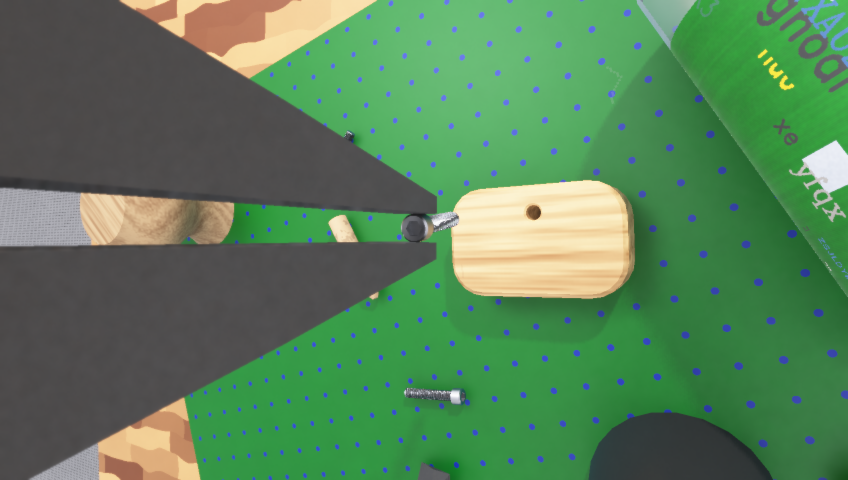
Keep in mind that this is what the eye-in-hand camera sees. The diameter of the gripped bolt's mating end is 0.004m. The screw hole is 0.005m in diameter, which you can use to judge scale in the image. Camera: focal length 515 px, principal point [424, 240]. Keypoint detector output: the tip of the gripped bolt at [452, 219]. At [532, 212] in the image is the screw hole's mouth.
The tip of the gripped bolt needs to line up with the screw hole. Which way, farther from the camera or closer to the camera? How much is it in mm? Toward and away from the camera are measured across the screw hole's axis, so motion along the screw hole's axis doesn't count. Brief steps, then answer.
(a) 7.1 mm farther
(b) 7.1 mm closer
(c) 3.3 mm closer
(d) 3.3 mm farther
Tip at [452, 219], screw hole at [532, 212]
Gap along the axis ≈ 45.2 mm
Pushed straight in, it lands at [511, 220]
Its miss has a component of 20.8 px farther from the camera
Scale that way ≈ 2.94 px/mm
Offset = 20.8 / 2.94 = 7.1 mm
Final answer: b
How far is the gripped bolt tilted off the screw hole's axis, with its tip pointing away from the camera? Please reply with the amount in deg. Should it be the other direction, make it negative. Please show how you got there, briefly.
If it were straight, the gripped bolt would be seen about 26° from end-on
It's seen about 20° from end-on
Its back end leans 26 - 20 = 6° closer to the camera, so its tip points farther from the camera
Final answer: 6
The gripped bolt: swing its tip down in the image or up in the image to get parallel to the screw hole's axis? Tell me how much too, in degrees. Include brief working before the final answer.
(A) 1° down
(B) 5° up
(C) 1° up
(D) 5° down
Tip at [452, 219]
20 mm back along its center line: [422, 226]
If it were straight, that would be at [413, 218]
The difference has a component of 7.5 px down in the image
At about 4.53 px/mm, that's 7.5 / 4.53 = 1.7 mm
Its back end leans asin(1.7 / 20) = 5° that way, so its tip points up in the image
Final answer: D
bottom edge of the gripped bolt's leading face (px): [452, 226]
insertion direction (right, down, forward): [0.48, -0.03, 0.88]
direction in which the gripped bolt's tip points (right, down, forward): [0.38, -0.12, 0.92]
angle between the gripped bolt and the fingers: 10°
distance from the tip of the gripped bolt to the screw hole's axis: 7.6 mm
